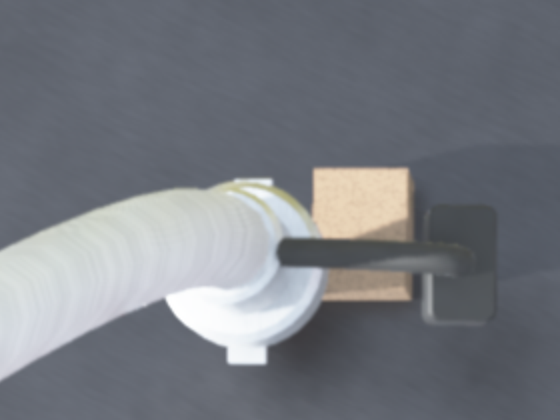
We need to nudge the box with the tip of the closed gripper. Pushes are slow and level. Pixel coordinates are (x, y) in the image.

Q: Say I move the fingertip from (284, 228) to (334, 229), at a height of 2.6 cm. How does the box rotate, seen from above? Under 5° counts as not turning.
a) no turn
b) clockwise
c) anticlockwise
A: a
